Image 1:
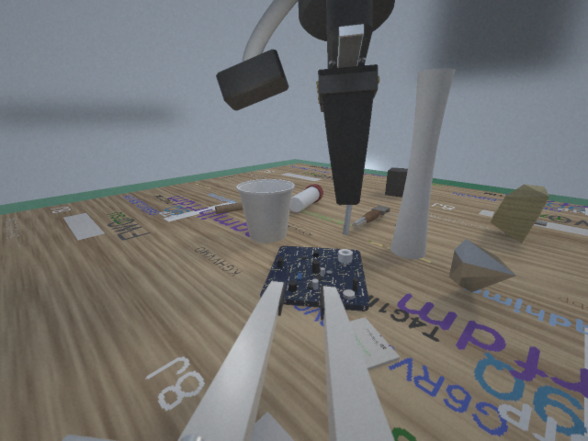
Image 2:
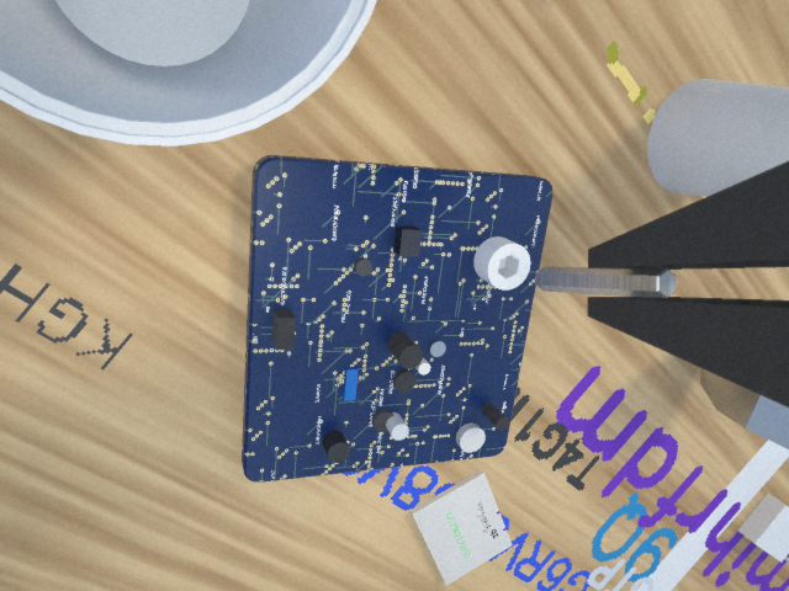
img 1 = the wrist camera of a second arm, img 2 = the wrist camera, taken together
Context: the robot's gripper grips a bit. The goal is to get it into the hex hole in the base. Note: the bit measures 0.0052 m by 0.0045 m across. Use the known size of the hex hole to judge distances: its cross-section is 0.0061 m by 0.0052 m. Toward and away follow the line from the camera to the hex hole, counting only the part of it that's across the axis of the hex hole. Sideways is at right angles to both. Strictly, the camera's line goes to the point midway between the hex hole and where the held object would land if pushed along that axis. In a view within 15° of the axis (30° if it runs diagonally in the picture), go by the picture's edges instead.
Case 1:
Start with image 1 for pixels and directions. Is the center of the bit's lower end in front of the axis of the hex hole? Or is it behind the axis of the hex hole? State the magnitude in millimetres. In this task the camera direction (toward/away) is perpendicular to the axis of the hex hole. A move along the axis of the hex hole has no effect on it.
1.6 mm behind
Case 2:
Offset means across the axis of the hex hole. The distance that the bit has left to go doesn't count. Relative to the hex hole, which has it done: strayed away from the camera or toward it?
away
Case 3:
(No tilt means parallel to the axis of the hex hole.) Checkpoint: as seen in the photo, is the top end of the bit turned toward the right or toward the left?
right
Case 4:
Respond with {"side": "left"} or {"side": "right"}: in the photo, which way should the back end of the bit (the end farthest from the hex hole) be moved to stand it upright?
{"side": "left"}
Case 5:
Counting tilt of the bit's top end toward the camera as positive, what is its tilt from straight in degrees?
-16°
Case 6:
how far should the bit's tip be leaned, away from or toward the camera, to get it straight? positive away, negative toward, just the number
+16°
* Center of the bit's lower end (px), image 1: [345, 234]
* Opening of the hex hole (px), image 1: [345, 252]
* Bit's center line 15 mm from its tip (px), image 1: [347, 216]
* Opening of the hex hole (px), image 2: [509, 267]
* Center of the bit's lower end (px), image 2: [542, 278]
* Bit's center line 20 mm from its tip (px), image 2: [614, 281]
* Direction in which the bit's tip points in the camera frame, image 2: [-0.43, -0.05, 0.90]
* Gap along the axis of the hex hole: 15.4 mm
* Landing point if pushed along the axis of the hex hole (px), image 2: [506, 260]
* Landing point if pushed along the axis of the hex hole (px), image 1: [344, 251]
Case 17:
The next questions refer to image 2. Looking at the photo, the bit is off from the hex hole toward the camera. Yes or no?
Yes
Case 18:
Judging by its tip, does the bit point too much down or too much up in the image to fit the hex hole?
down
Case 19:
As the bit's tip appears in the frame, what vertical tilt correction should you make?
Tip tilted up
